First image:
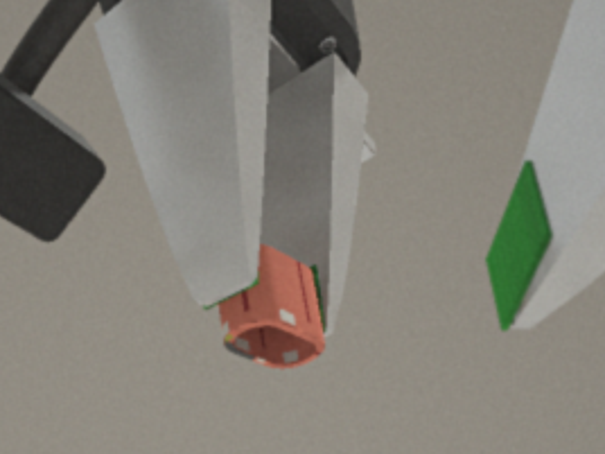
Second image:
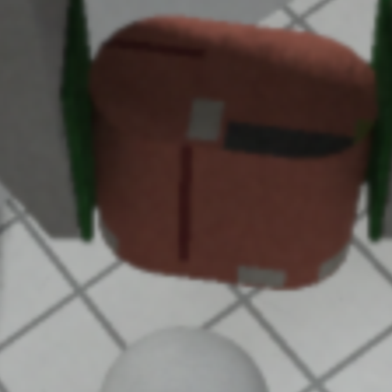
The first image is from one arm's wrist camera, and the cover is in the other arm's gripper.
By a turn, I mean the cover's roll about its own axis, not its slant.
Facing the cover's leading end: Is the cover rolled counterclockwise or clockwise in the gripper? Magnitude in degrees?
Counterclockwise, 7°
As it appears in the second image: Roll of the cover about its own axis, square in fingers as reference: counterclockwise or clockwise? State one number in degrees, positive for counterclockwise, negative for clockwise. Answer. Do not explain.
-7
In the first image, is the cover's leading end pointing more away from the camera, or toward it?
Toward
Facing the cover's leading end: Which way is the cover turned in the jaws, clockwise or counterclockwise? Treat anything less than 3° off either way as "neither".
Counterclockwise
